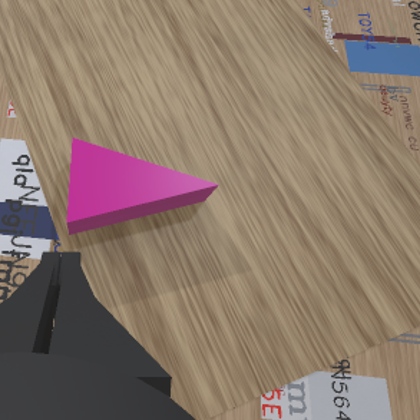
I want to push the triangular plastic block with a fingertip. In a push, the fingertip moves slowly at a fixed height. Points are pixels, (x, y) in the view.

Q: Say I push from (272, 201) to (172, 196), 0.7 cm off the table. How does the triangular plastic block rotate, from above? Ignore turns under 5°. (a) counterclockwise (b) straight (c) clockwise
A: b
